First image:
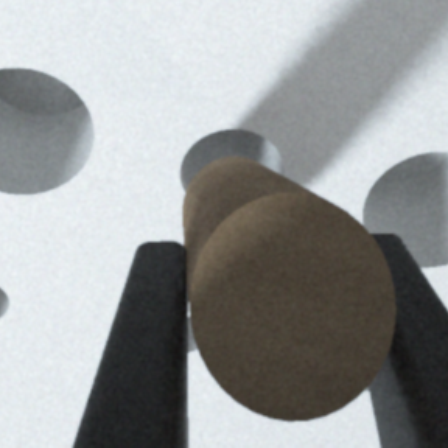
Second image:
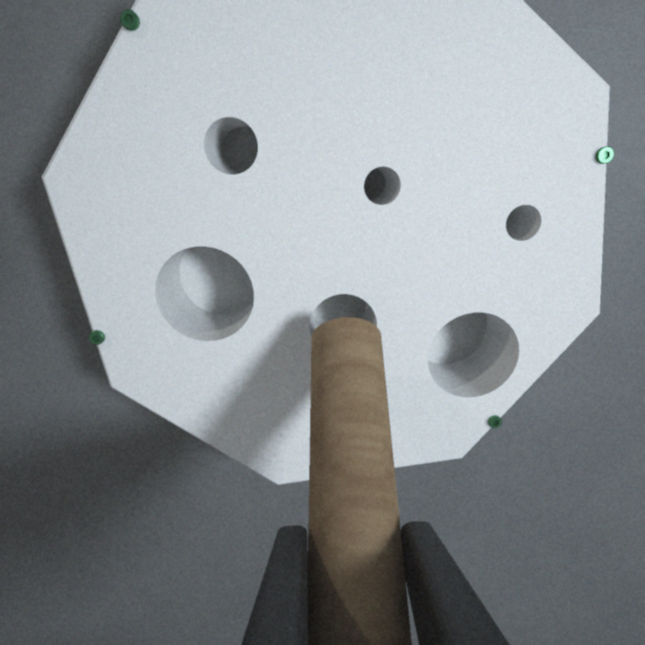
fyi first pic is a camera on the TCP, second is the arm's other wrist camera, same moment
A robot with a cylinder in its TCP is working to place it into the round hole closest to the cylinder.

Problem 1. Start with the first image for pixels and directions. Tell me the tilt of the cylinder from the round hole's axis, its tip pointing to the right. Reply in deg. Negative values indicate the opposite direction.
-4
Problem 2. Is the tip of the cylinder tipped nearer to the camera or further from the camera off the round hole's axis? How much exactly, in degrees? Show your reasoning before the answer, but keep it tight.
If it were straight, the cylinder would be seen about 41° from end-on
It's seen about 7° from end-on
Its back end leans 41 - 7 = 34° nearer to the camera, so its tip points further from the camera
=> Further, 34°
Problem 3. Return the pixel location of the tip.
[234, 212]
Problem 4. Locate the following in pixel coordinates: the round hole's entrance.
[231, 173]
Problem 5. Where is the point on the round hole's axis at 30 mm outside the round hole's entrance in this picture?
[239, 274]
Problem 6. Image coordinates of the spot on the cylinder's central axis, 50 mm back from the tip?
[259, 250]
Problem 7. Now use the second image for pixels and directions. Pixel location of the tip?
[346, 338]
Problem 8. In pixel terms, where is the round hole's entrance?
[343, 326]
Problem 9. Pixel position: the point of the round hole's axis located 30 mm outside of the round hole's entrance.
[351, 359]
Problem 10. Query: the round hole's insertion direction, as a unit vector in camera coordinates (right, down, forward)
[-0.03, -0.31, 0.95]
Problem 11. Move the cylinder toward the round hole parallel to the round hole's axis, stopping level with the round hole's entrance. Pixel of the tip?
[343, 326]
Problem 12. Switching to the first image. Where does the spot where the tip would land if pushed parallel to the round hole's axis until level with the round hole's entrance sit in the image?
[231, 173]
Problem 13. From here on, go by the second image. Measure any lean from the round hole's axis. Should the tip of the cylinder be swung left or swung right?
It should be swung left.
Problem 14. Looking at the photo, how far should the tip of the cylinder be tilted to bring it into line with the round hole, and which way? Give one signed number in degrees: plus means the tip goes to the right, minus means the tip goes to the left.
-9°
